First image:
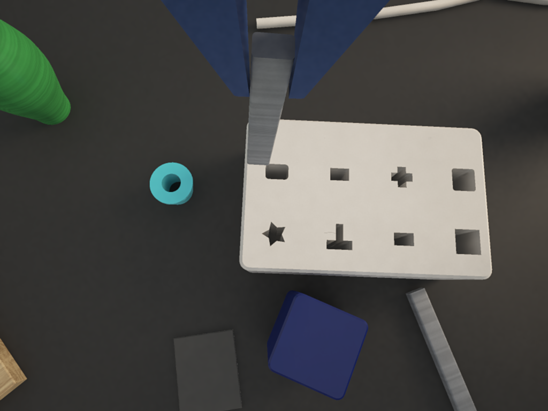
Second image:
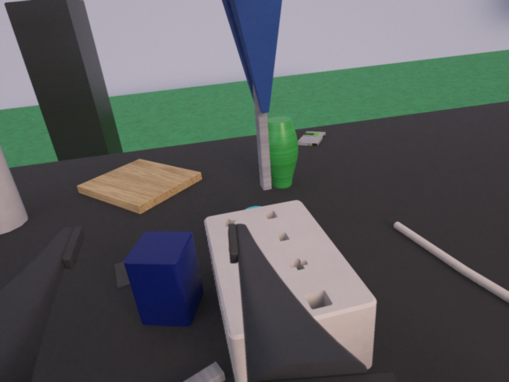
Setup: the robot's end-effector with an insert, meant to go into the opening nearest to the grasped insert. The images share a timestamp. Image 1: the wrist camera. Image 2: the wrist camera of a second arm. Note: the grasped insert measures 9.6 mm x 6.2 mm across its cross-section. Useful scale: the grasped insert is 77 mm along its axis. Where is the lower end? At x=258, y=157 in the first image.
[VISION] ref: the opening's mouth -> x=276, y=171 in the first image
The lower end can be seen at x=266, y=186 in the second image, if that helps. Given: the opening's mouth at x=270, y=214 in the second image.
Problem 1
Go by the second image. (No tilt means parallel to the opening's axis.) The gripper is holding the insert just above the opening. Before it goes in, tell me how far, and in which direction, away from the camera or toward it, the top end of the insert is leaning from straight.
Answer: 3 degrees, toward the camera
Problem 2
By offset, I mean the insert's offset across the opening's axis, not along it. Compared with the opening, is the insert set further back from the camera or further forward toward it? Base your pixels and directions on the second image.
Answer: Further back
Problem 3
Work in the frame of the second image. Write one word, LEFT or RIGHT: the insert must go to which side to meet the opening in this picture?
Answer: RIGHT
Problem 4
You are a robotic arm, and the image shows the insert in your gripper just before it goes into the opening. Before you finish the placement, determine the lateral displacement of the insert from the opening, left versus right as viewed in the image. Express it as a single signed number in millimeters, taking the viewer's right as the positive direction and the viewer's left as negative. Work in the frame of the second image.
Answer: -1.7 mm
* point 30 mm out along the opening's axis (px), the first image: x=279, y=149
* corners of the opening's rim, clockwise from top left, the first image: x=265, y=163, x=288, y=164, x=288, y=179, x=265, y=178
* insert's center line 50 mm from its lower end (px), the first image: x=265, y=102
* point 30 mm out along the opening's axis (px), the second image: x=267, y=176
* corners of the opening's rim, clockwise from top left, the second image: x=263, y=212, x=273, y=210, x=278, y=217, x=267, y=219
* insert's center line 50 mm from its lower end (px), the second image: x=261, y=118
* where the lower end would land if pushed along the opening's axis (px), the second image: x=267, y=209
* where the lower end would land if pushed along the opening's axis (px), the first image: x=258, y=170
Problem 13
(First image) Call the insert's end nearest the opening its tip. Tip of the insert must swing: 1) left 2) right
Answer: 2
